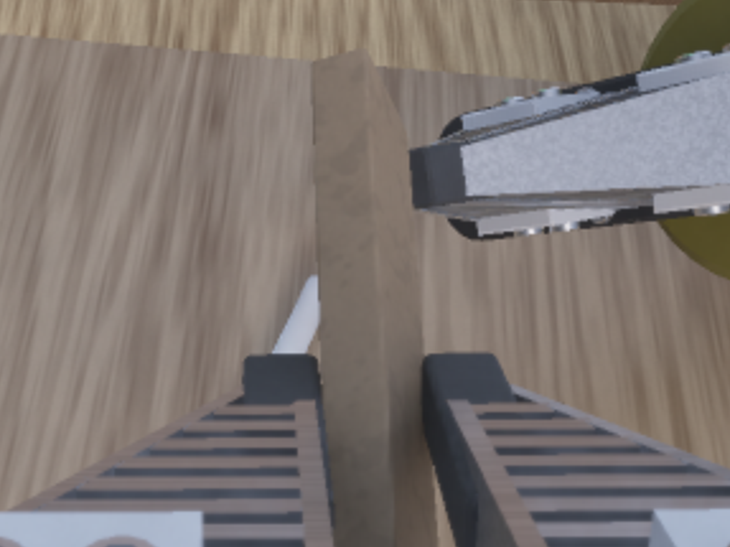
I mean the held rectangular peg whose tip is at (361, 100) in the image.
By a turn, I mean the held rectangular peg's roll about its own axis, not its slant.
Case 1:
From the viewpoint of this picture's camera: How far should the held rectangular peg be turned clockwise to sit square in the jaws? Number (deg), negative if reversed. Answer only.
+21
